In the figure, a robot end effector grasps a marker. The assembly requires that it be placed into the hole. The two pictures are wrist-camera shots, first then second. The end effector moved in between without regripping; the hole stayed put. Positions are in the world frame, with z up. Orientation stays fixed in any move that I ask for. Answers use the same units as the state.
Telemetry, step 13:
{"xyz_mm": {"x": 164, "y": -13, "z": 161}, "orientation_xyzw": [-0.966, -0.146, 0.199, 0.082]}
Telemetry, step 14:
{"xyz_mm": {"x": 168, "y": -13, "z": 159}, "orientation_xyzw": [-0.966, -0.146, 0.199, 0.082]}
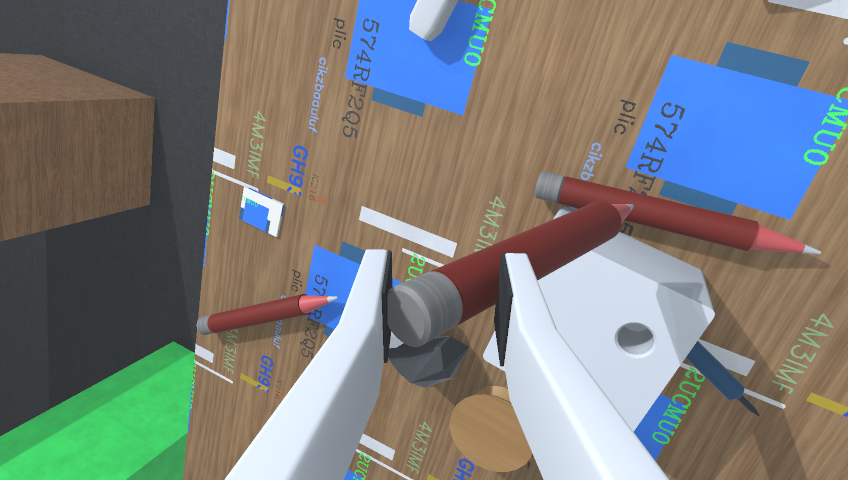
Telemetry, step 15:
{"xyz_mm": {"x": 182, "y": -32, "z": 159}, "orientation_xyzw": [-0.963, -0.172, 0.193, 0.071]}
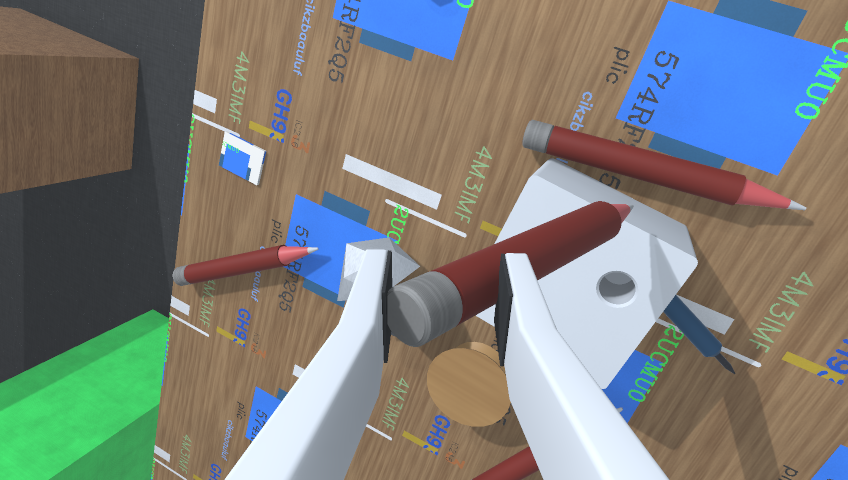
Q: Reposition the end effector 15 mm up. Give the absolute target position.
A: {"x": 182, "y": -32, "z": 174}
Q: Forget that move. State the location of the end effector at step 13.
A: {"x": 164, "y": -13, "z": 161}
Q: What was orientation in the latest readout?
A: [-0.963, -0.172, 0.193, 0.071]
